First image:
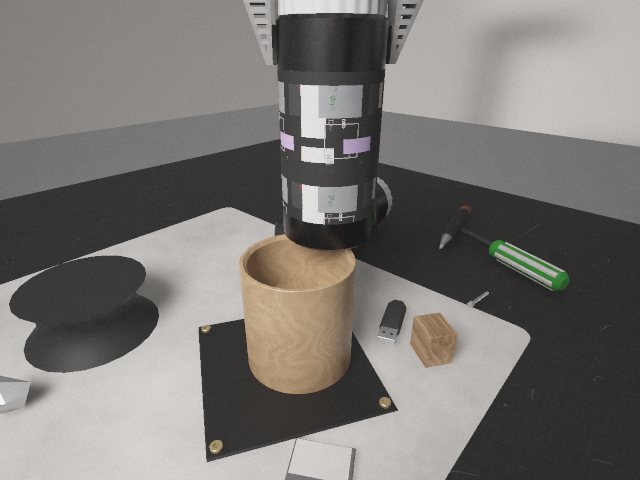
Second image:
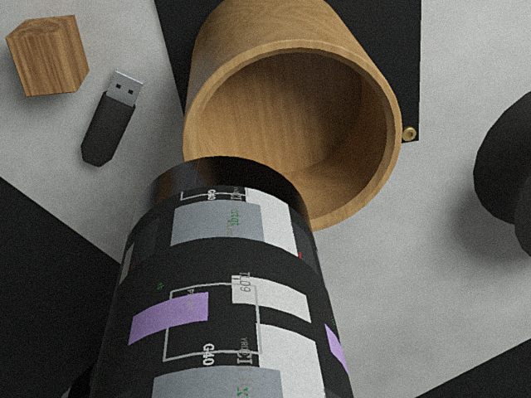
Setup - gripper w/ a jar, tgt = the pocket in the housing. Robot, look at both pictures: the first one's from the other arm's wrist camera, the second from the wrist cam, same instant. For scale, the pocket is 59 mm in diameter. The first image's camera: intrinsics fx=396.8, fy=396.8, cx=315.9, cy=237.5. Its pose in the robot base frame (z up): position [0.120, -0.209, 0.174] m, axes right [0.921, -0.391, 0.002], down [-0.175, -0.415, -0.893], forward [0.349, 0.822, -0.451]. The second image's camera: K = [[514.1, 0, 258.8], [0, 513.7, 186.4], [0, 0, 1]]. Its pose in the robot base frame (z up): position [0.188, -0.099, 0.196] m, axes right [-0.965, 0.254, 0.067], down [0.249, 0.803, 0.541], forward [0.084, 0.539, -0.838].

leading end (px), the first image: (328, 231)
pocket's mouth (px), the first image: (297, 258)
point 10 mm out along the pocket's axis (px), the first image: (297, 243)
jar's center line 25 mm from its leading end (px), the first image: (329, 194)
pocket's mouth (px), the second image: (293, 149)
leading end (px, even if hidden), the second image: (221, 229)
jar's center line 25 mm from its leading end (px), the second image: (222, 282)
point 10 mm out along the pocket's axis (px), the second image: (297, 165)
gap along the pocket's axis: 0.28 cm
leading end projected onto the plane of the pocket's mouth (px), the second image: (221, 224)
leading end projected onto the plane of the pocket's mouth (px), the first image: (328, 235)

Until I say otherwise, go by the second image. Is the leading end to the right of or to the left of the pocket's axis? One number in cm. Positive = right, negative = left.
-2.51

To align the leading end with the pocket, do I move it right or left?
right

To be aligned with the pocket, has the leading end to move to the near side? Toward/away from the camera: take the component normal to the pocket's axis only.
yes
